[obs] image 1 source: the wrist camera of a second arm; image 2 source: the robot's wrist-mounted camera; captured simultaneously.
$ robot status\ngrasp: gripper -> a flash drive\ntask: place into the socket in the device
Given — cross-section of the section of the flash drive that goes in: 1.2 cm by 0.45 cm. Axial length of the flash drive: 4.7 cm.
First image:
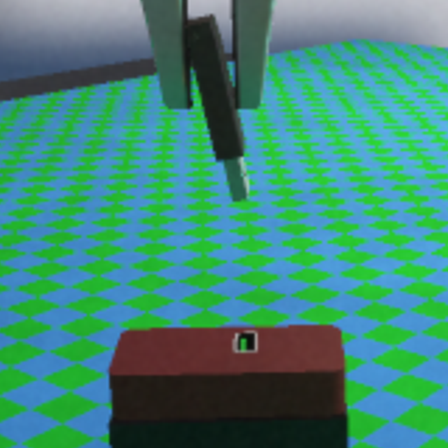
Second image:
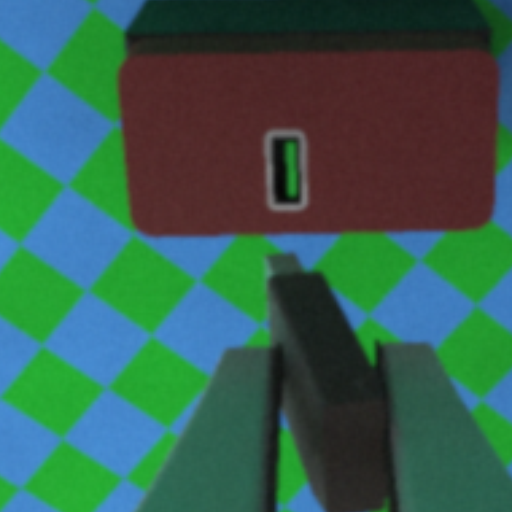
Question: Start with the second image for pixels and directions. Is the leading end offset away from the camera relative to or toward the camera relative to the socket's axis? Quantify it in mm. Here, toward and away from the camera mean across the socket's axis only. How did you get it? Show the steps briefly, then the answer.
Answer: The second image: leading end at (281, 292), socket at (286, 170)
The first image: leading end at (241, 194), socket at (246, 342)
Let g be the gap along the axis, d the offset away from the second image's camera, and s the offset to the right in the second image
s ≈ 0.4 mm
In the second image it looks 17.1 mm out along the axis: 0.32 g + 0.95 d = 17.1
In the first image it looks 40.3 mm out along the axis: 0.92 g + 0.39 d + 0.05 s = 40.3
Solving: g = 42.2 mm, d = 3.8 mm
Answer: Away, 3.8 mm
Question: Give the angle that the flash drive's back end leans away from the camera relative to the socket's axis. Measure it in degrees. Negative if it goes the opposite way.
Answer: -2
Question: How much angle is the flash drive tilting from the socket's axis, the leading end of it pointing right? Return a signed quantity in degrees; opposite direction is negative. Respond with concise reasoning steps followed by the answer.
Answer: Leading end at (281, 292)
30 mm back along its center line: (323, 387)
If it were straight, that would be at (275, 395)
The difference has a component of 47.3 px right
At about 8.38 px/mm, that's 47.3 / 8.38 = 5.6 mm
Its back end leans asin(5.6 / 30) = 11° that way, so its leading end points left
Answer: -11
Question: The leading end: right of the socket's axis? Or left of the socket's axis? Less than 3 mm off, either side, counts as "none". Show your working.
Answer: Leading end at (281, 292), socket at (286, 170)
Gap along the axis ≈ 42.2 mm
Pushed straight in, it lands at (287, 192)
Its miss has a component of 2.3 px right
Scale that way ≈ 5.81 px/mm
Offset = 2.3 / 5.81 = 0.4 mm
Answer: none
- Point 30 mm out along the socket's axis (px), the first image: (242, 241)
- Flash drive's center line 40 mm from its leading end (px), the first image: (206, 48)
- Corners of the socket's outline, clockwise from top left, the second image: (270, 135), (299, 135), (302, 204), (273, 205)
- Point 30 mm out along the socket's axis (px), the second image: (282, 234)
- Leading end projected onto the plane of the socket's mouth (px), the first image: (246, 336)
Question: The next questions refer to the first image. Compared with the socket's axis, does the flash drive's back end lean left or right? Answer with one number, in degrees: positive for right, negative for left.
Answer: -11
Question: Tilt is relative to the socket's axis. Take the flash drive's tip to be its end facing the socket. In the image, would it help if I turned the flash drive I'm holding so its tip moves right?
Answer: No
